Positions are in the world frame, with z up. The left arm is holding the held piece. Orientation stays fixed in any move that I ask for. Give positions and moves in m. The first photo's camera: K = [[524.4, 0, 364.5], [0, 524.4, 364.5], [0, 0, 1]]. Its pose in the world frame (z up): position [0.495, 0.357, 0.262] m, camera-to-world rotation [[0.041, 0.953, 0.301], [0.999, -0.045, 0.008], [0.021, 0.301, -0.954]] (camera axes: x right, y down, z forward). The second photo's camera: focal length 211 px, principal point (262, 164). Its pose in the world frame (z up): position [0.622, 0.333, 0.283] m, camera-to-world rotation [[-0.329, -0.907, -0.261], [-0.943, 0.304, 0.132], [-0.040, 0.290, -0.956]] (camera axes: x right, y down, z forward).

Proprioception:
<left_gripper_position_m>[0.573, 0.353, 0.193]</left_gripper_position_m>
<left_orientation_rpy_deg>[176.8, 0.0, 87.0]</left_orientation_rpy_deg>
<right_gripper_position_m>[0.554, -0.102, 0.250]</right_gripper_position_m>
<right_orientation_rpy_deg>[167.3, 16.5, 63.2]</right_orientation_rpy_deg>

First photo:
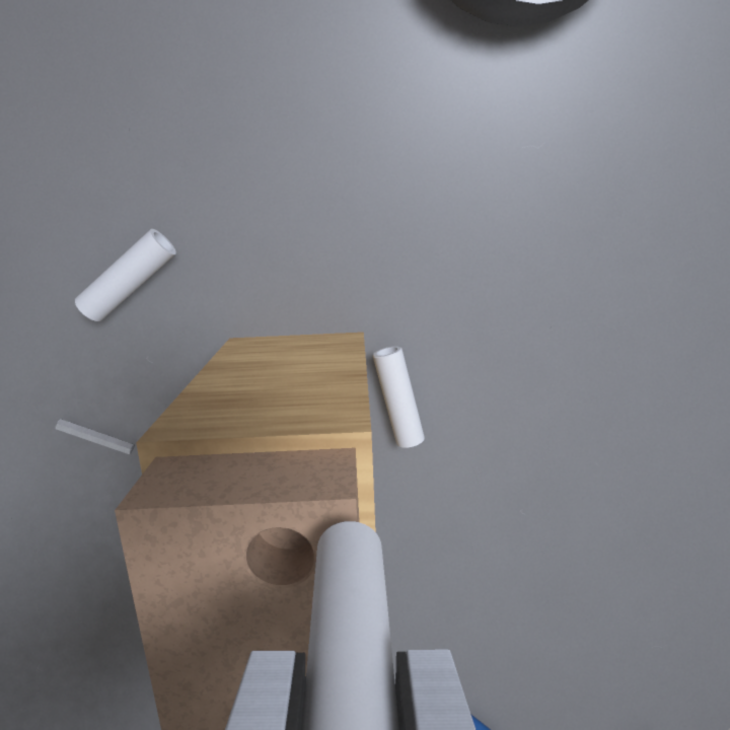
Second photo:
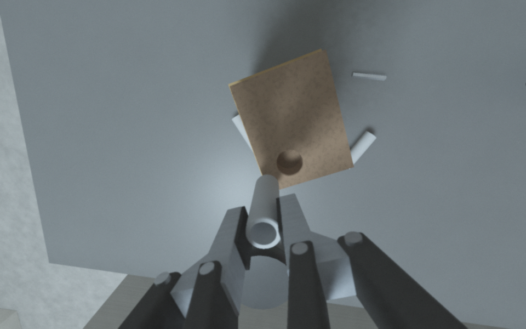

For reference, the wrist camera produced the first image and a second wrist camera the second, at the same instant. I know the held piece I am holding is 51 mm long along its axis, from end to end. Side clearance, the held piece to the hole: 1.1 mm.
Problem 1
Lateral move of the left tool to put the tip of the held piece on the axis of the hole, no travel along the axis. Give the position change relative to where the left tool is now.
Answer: [0.008, -0.018, 0.000]
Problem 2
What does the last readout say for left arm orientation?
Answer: [176.8, 0.0, 87.0]
